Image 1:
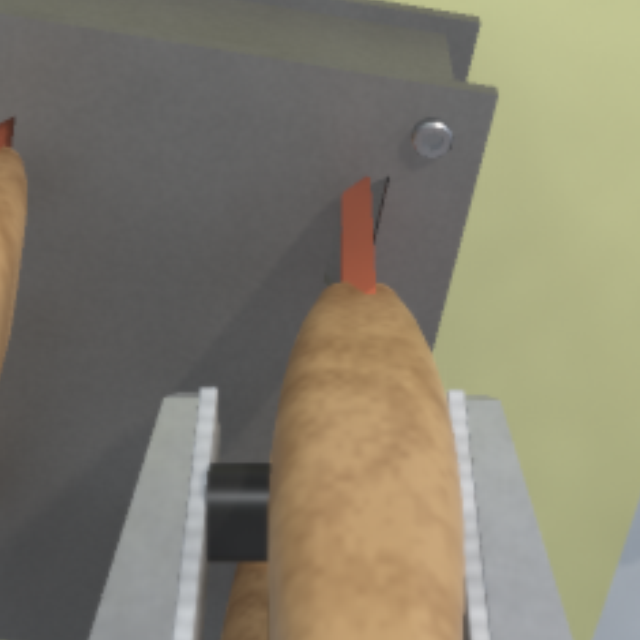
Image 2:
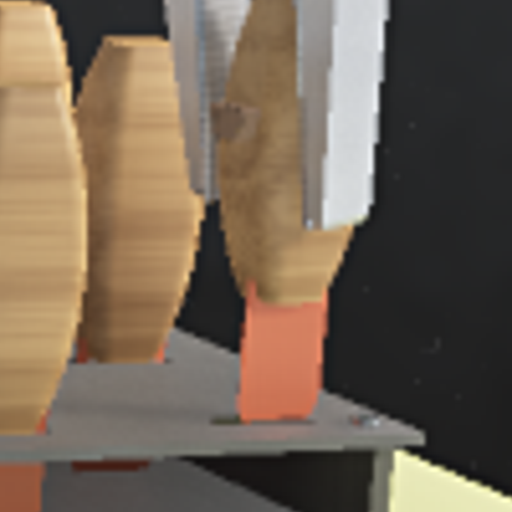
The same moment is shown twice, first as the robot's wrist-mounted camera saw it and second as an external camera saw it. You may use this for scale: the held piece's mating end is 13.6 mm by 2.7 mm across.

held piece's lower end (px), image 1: [354, 223]
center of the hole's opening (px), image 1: [353, 243]
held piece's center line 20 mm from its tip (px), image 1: [358, 362]
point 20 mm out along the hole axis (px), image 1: [356, 383]
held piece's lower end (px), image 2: [270, 417]
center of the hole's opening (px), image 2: [255, 419]
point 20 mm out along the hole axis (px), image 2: [269, 267]
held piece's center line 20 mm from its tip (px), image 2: [283, 265]
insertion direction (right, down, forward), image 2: [-0.08, 0.98, 0.17]
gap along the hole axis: 0.2 mm
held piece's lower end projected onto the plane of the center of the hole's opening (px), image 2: [269, 418]
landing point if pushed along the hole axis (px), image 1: [354, 223]
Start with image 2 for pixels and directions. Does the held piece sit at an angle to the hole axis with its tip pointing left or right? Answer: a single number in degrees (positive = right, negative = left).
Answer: 0
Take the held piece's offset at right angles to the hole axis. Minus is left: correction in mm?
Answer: -1.8 mm
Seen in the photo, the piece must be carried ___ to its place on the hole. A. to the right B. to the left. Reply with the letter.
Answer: B
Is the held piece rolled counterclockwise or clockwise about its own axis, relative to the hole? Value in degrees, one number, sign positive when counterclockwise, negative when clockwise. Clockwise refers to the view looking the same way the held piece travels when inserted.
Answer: +9
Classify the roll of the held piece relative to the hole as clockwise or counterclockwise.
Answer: counterclockwise
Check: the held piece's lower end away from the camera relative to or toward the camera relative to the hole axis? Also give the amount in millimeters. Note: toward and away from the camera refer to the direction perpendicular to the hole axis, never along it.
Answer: 1.5 mm away
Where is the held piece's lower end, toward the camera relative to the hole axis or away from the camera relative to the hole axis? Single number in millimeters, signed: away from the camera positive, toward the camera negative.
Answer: +1.5
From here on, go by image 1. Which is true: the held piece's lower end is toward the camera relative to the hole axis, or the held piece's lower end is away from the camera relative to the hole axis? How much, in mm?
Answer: 2.4 mm toward
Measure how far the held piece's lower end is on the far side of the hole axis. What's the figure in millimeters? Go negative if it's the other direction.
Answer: -2.4
